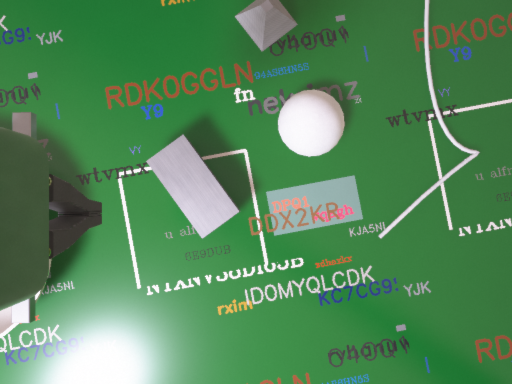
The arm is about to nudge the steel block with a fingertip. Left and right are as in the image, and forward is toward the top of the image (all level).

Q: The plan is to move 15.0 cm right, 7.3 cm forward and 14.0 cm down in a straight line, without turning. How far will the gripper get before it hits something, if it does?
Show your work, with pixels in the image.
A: Path of the gripper's tip: [87, 213] to [293, 136]
Height above the table: 18.1 cm to 4.1 cm
Nothing is in the way.
Answer: All the way
